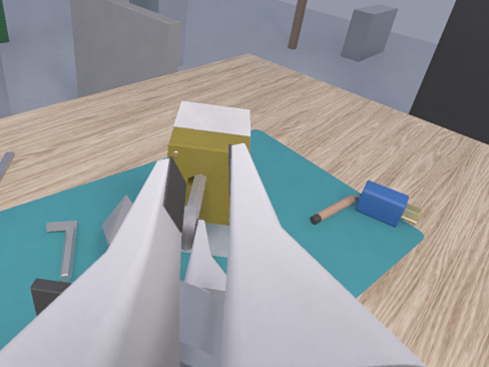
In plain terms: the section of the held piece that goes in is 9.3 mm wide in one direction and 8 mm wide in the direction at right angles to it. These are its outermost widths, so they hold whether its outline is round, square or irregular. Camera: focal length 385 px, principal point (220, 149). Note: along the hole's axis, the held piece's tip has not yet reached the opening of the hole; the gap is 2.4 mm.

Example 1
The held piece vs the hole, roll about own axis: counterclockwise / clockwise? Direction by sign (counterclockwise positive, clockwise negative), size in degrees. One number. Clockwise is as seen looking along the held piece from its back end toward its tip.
1

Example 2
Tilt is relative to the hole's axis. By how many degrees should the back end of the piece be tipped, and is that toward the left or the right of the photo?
2°, toward the right.

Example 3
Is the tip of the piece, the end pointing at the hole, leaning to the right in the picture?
Yes

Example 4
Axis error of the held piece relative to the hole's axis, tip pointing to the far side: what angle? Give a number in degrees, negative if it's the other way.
0

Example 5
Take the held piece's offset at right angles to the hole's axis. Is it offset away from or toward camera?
Toward

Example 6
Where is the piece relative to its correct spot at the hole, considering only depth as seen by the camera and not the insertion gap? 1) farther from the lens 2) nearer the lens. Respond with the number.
2

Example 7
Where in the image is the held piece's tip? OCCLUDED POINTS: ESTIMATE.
(200, 178)

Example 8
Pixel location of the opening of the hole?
(193, 181)

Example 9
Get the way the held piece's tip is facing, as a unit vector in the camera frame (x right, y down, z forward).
[0.09, -0.51, 0.86]

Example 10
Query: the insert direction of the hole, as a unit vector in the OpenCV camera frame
[0.05, -0.52, 0.85]

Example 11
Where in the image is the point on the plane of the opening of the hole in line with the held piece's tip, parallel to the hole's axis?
(200, 176)

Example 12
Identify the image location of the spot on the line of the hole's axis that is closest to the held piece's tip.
(193, 183)

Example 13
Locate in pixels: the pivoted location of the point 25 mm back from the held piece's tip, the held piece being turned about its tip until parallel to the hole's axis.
(196, 202)

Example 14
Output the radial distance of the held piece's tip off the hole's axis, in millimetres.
6.6
